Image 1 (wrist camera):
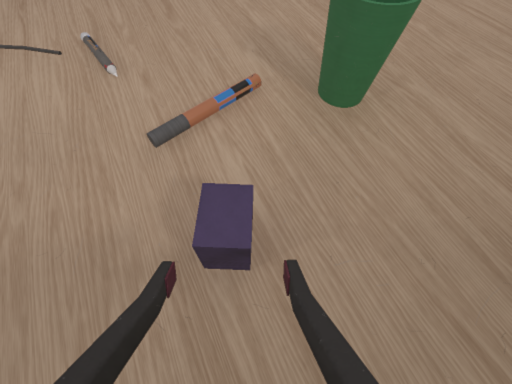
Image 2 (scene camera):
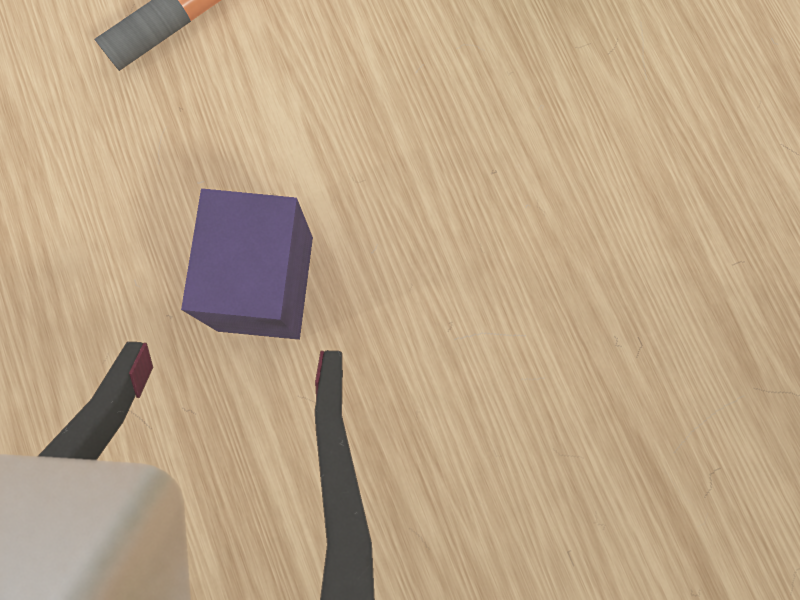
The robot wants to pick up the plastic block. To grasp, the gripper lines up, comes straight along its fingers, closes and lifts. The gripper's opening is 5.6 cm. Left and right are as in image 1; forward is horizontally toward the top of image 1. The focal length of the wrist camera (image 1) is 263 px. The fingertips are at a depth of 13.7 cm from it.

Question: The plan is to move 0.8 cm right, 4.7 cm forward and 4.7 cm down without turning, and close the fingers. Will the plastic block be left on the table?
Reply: Yes
